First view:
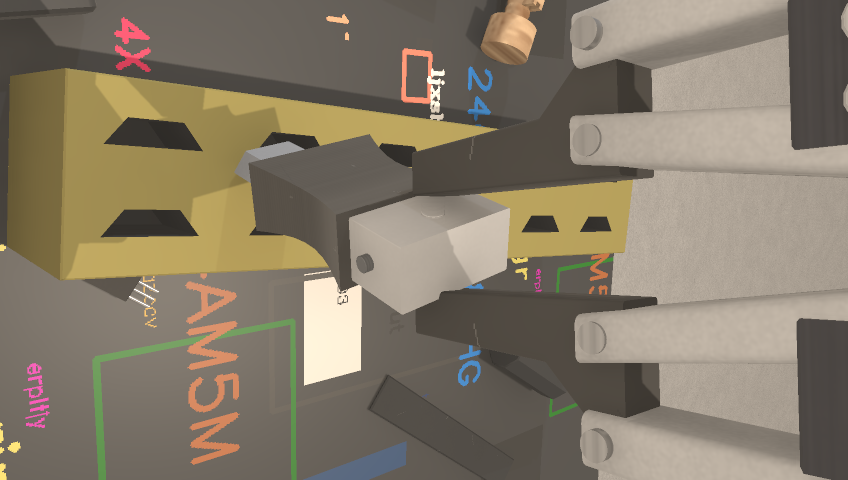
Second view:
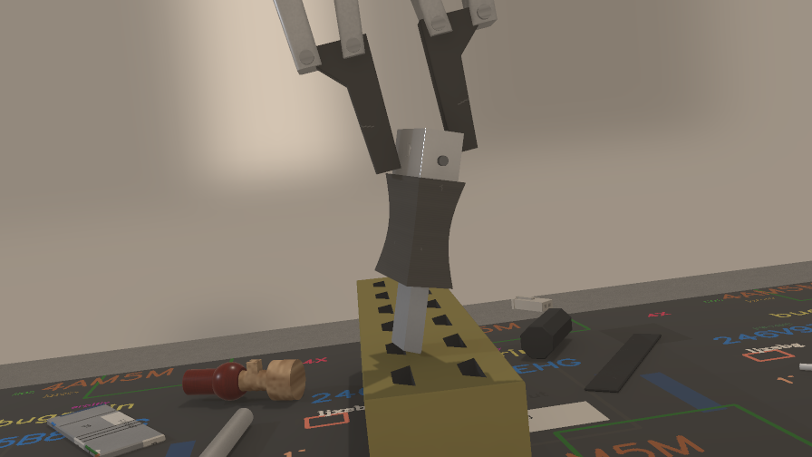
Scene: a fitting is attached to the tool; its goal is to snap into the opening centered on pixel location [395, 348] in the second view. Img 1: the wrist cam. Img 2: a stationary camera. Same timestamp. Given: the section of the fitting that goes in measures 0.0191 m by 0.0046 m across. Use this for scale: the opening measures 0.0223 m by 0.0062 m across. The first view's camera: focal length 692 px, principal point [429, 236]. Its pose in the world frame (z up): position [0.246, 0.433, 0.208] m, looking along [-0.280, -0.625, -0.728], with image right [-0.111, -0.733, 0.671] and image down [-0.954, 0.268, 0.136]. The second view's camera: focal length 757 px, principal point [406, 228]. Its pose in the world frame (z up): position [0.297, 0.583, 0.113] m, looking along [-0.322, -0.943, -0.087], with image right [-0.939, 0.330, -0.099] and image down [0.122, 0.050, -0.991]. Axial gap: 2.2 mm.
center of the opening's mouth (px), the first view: [293, 146]
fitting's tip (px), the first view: [267, 154]
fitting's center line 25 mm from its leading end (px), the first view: [320, 183]
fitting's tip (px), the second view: [403, 346]
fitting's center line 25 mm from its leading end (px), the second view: [412, 271]
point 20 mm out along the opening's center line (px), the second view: [389, 290]
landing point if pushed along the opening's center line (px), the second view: [404, 353]
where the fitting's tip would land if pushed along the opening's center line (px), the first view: [263, 154]

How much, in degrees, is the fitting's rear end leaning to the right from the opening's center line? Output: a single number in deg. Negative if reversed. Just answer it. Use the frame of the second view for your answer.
+12

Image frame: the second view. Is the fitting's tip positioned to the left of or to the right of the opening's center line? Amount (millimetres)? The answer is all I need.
3.0 mm right

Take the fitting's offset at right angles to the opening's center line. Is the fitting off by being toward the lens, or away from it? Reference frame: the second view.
Toward the lens, 8.4 mm.

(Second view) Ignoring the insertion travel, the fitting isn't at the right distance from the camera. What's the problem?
It's too close to the camera.

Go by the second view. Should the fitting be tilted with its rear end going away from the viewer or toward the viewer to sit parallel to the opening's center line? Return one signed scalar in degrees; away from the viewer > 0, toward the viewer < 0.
-1

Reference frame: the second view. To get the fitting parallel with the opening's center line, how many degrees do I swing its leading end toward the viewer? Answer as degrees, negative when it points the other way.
-1

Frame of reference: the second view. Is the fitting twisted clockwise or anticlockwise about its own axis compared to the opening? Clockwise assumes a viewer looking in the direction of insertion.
anticlockwise

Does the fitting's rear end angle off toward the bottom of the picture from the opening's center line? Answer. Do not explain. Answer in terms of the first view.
yes

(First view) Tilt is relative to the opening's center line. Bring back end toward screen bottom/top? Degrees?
Toward screen top, 12°

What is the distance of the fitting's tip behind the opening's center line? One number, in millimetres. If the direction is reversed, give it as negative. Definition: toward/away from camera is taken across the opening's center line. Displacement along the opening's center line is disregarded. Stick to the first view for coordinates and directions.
-8.5

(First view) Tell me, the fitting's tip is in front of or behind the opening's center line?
in front
